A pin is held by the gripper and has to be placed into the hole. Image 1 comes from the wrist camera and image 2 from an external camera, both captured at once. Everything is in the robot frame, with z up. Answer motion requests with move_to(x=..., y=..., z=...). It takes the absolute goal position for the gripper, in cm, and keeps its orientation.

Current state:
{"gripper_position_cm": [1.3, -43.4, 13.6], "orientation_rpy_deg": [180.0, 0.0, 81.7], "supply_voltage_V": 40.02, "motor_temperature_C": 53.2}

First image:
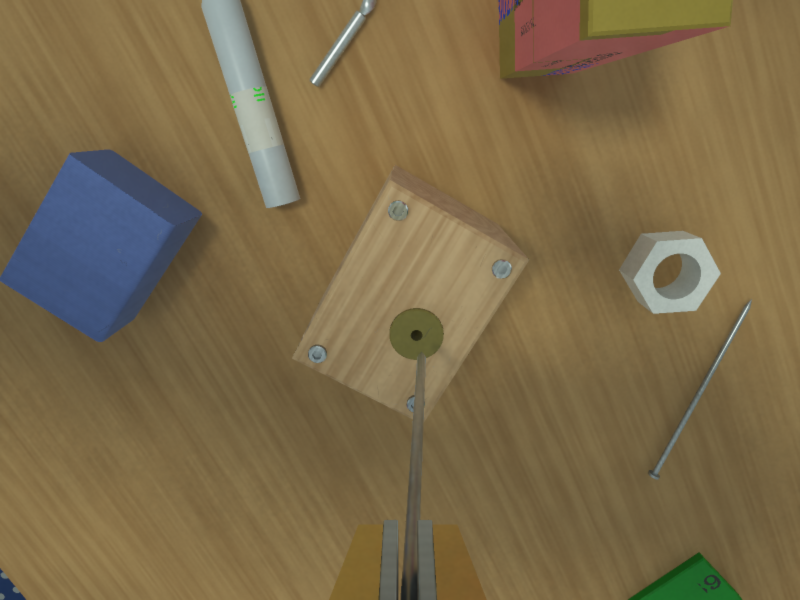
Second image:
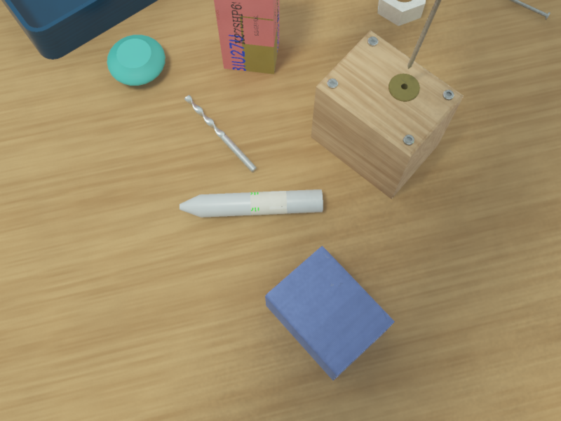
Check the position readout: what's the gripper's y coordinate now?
-43.4 cm

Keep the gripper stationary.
move_to(x=1.3, y=-43.4, z=13.6)

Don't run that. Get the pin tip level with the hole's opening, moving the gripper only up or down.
move_to(x=1.3, y=-43.4, z=12.3)
